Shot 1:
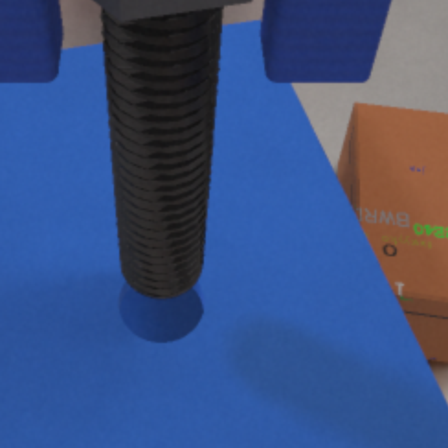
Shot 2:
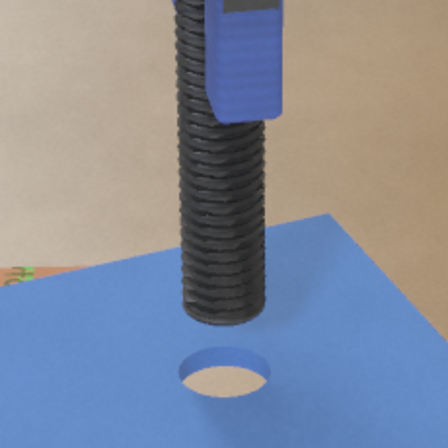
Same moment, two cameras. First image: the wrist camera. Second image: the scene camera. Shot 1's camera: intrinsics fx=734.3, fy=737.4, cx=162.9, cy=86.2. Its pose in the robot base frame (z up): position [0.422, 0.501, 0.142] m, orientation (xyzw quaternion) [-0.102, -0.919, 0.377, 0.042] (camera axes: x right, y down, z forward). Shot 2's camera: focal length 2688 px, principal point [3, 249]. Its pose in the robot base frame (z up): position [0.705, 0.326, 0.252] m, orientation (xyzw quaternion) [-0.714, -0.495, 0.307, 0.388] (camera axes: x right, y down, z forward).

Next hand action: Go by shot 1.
It's lined up and straight, so push it straight in.
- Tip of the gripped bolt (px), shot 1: [161, 262]
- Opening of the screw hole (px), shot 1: [161, 301]
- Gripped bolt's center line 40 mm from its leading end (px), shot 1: [161, 51]
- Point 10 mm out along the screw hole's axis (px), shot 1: [161, 266]
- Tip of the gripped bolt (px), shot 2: [223, 305]
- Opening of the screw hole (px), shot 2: [224, 371]
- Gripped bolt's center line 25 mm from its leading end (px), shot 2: [221, 148]
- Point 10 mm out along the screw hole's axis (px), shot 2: [223, 311]
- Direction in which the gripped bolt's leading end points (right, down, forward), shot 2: [0.05, 0.86, 0.51]
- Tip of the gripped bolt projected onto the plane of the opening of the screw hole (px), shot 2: [224, 371]
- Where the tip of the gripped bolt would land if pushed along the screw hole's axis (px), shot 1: [161, 301]
